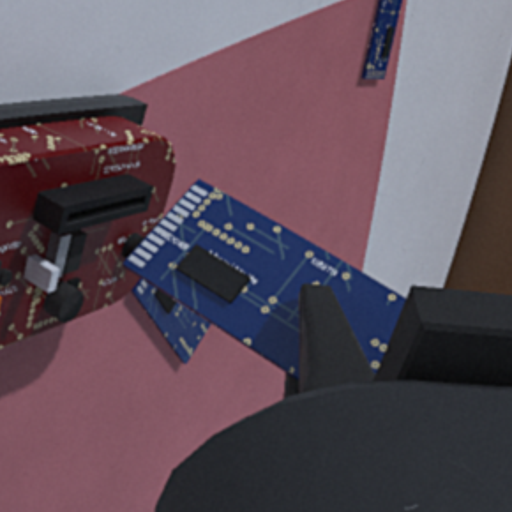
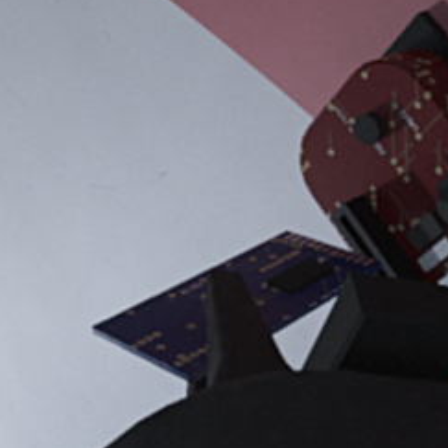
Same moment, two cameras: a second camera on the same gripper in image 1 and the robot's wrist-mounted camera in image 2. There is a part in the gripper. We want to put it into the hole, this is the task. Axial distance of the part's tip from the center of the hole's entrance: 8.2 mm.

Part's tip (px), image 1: [161, 221]
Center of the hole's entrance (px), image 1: [109, 209]
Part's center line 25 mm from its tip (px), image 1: [262, 282]
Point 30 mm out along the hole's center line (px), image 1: [232, 276]
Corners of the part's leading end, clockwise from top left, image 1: [198, 178], [199, 182], [123, 267], [122, 263]
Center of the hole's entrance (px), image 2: [375, 264]
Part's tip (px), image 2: [333, 248]
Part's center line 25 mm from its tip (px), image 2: [255, 290]
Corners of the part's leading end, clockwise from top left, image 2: [287, 230], [382, 261], [382, 268], [287, 236]
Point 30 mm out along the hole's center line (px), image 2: [284, 317]
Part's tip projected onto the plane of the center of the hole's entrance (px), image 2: [356, 236]
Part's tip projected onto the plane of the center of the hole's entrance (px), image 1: [130, 205]
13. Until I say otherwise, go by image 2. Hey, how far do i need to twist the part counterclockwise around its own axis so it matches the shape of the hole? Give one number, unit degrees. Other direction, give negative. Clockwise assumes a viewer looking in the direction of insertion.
-41.8
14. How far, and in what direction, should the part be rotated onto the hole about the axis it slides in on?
41.8 degrees clockwise
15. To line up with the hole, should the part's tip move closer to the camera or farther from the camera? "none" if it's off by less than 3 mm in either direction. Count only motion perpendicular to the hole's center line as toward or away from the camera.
none
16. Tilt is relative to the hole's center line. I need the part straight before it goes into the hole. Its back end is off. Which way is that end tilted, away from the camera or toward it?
Toward the camera.
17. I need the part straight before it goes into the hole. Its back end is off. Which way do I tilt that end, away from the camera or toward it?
Away from the camera.
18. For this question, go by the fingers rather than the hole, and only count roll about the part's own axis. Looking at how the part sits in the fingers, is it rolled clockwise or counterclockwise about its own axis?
Counterclockwise
